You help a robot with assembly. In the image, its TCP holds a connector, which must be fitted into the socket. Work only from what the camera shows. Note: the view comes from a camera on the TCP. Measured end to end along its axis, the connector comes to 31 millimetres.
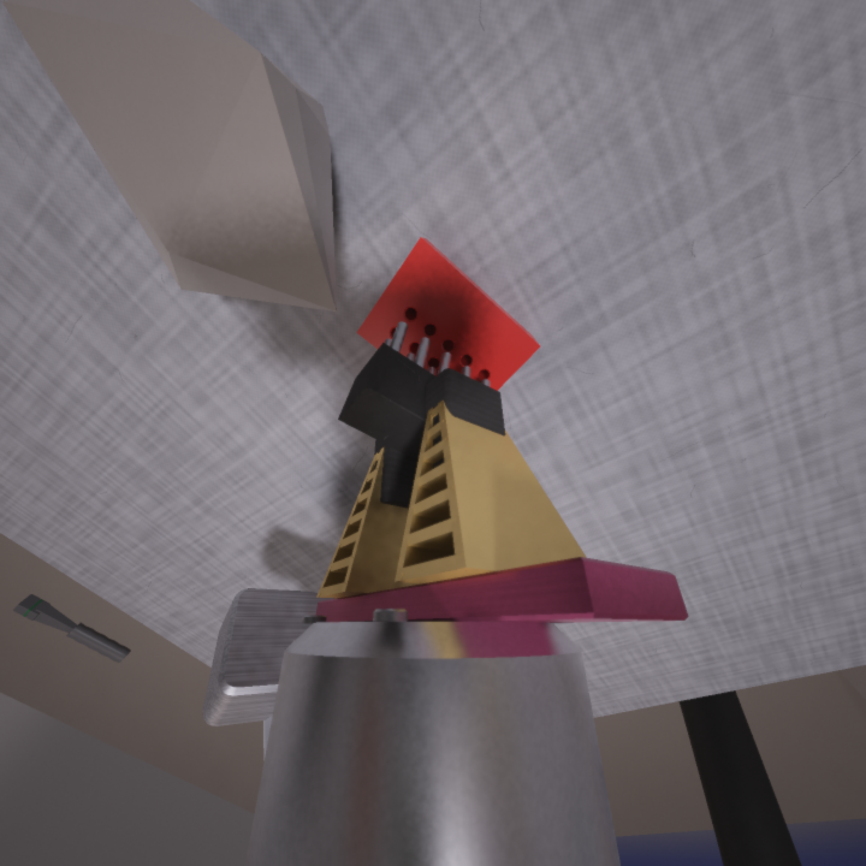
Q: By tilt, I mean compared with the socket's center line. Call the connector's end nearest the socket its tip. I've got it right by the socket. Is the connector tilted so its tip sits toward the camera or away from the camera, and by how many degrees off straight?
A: Tip toward the camera, 25°
